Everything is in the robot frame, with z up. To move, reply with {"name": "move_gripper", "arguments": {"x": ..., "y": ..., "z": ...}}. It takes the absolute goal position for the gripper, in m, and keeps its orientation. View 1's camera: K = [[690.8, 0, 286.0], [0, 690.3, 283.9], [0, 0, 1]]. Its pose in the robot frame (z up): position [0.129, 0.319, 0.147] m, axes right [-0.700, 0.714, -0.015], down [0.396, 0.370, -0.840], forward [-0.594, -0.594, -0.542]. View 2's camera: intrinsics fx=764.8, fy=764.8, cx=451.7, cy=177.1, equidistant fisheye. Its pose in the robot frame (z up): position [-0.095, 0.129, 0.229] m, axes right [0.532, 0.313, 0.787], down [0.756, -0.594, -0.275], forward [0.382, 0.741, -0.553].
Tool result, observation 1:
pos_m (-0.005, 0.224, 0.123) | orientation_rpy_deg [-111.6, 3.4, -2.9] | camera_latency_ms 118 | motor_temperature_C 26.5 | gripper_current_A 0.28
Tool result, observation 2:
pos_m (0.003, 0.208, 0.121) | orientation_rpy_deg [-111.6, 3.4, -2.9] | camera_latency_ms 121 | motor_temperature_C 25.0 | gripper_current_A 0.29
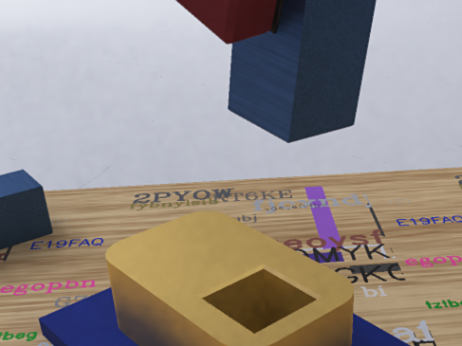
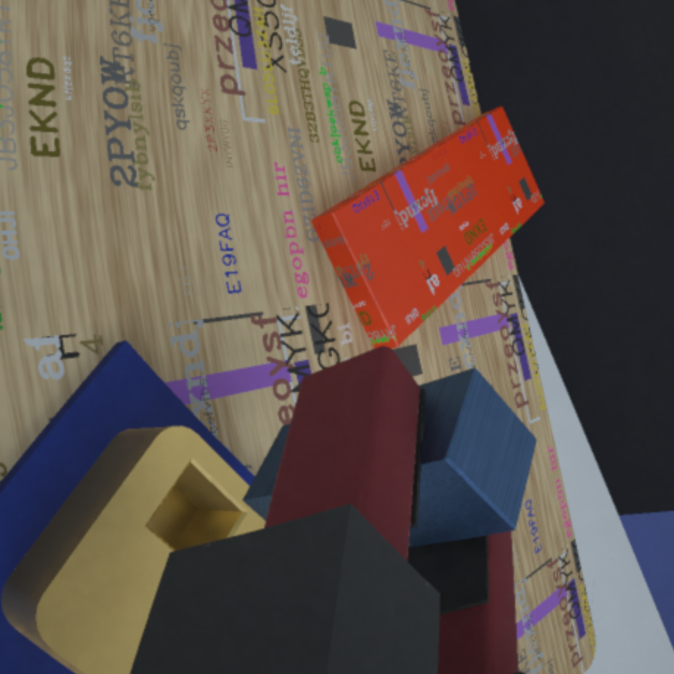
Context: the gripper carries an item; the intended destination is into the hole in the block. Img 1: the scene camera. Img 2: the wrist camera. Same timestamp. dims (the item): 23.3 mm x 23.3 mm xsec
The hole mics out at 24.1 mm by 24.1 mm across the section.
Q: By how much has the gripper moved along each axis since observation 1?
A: (0.008, -0.016, -0.002)
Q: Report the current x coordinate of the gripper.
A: 0.003
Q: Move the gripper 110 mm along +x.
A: {"name": "move_gripper", "arguments": {"x": 0.113, "y": 0.208, "z": 0.121}}
